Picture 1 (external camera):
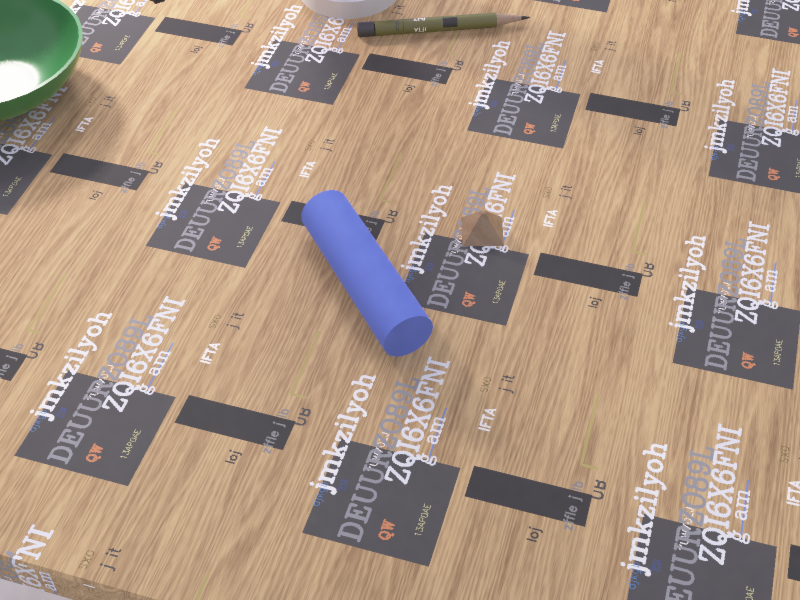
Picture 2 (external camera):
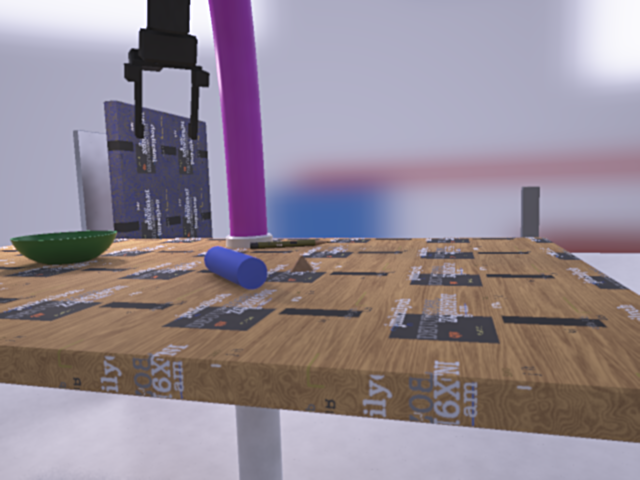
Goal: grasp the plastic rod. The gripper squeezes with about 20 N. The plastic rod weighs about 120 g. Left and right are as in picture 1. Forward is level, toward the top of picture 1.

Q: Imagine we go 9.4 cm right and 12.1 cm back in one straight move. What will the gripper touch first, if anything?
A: Nothing
